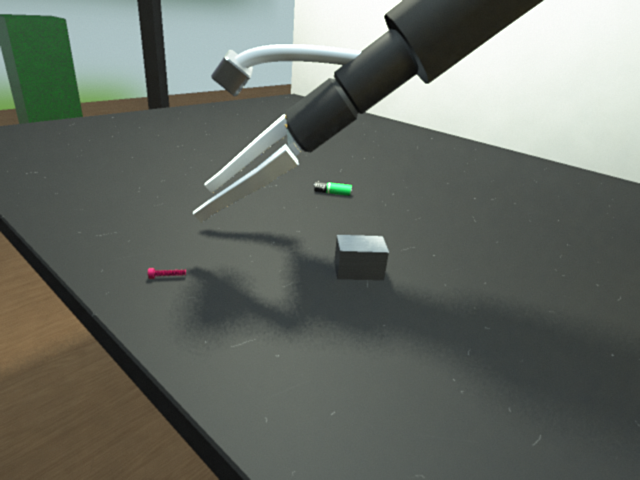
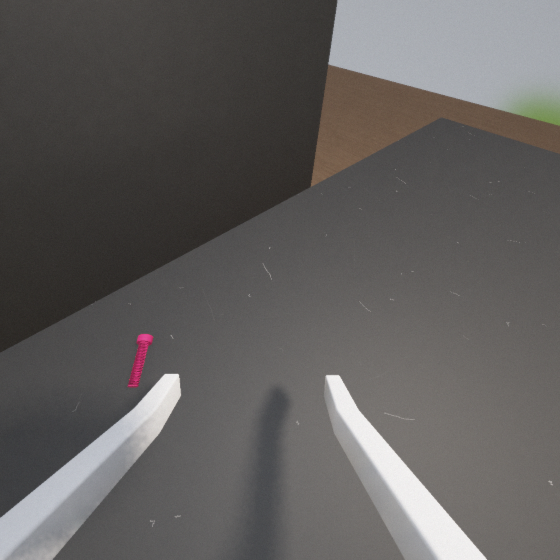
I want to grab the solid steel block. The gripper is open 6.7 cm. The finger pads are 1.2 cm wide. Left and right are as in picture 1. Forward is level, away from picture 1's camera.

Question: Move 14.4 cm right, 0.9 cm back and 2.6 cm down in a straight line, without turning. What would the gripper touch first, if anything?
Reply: The solid steel block
